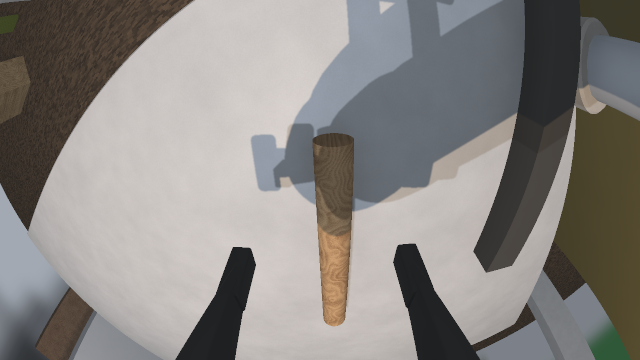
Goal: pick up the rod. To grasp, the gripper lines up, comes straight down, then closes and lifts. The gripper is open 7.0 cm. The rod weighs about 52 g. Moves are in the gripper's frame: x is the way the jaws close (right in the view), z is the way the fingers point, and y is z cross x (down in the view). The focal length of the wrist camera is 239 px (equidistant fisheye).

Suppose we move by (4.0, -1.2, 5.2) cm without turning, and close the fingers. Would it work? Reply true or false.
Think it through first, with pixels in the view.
Open fingertips: (330, 182) and (432, 180)
Their height above the table: 0.9 cm
Way in: a finger hits the rod at (330, 186).
Answer: false

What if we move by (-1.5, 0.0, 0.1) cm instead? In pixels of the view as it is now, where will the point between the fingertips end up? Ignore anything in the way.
(294, 256)

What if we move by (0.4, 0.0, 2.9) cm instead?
(330, 220)

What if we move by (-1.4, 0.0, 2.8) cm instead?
(300, 221)

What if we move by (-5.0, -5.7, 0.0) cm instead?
(193, 150)

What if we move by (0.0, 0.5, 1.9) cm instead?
(324, 238)
